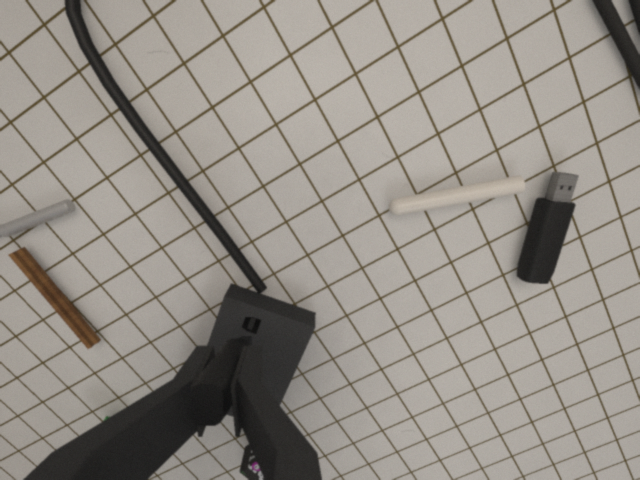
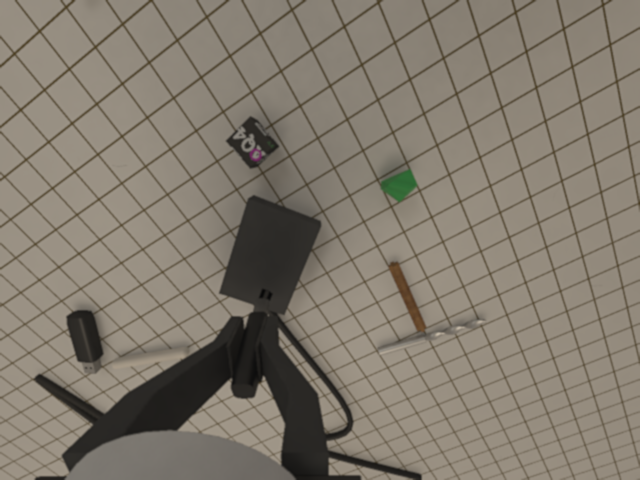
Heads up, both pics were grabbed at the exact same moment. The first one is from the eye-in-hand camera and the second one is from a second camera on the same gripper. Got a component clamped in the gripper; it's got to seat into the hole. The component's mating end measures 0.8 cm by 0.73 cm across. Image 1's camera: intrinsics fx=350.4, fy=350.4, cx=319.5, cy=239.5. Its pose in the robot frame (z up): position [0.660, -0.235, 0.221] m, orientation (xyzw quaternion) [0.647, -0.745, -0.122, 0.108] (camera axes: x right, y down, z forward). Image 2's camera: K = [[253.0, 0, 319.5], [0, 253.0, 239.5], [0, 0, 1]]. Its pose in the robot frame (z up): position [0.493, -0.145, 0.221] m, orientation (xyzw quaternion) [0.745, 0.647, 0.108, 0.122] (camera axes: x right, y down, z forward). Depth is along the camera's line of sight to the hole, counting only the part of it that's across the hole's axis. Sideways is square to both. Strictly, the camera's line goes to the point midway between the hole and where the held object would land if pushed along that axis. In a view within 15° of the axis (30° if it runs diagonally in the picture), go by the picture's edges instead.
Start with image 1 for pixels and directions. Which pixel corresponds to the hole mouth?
(251, 324)

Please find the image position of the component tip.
(244, 344)

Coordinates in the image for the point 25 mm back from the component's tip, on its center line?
(229, 369)

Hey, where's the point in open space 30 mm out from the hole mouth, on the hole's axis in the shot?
(237, 367)

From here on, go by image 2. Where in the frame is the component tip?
(263, 302)

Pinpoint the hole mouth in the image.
(265, 295)

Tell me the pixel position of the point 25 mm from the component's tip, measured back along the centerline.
(254, 339)

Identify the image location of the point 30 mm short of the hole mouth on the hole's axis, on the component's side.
(254, 325)

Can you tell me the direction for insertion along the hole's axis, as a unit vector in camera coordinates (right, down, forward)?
[0.00, -0.32, 0.95]

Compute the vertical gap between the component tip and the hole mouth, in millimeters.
12.3

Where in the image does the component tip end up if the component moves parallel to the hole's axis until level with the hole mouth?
(267, 292)

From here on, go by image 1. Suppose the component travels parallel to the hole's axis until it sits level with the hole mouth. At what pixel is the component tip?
(249, 329)

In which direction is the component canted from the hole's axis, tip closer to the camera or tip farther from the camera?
Farther

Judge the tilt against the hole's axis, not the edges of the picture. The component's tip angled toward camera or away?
away

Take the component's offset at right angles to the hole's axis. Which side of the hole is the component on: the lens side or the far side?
the far side

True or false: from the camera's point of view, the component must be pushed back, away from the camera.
False

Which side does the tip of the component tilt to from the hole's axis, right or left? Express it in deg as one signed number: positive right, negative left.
5

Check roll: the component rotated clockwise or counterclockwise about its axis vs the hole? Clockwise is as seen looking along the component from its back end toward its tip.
Counterclockwise

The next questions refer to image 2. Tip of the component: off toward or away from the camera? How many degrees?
Toward, 14°
